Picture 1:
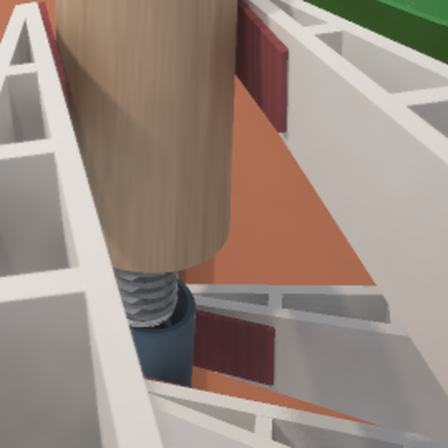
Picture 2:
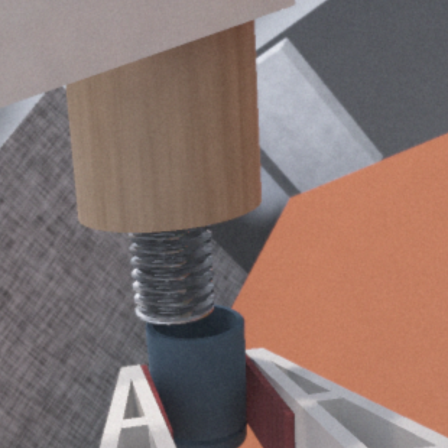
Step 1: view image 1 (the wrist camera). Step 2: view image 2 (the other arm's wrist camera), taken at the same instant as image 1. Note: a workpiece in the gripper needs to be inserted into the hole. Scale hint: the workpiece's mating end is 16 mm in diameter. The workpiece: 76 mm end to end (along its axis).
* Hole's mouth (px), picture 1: (147, 297)
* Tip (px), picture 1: (136, 298)
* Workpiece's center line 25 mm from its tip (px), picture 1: (139, 193)
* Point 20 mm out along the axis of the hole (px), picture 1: (149, 215)
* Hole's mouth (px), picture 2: (194, 321)
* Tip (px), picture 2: (174, 310)
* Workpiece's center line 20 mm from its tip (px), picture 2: (167, 211)
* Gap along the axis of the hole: 2.3 mm
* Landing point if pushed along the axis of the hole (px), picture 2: (175, 320)
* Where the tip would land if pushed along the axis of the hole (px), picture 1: (136, 307)
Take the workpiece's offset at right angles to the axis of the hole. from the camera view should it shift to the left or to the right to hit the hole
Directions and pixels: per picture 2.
to the right
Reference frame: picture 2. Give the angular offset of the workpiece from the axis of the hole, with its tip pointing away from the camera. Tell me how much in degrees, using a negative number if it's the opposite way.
0
